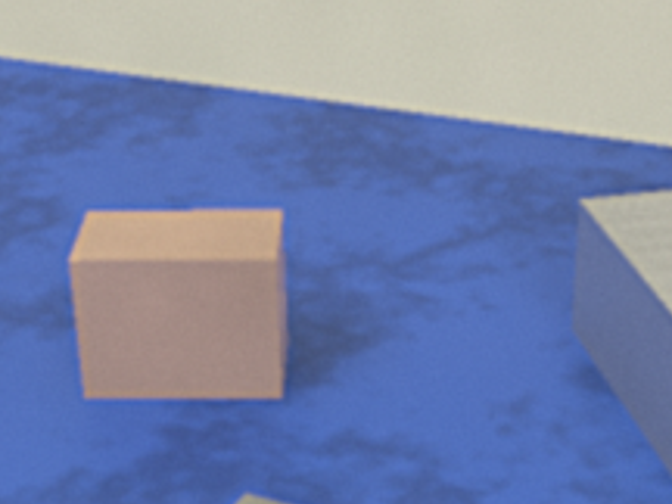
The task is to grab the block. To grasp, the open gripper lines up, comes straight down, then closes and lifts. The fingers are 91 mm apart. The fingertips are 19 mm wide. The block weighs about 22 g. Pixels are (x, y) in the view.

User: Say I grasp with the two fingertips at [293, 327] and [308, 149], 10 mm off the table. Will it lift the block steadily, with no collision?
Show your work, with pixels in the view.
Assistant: Way in: a finger hits the block at [241, 237].
Answer: No.
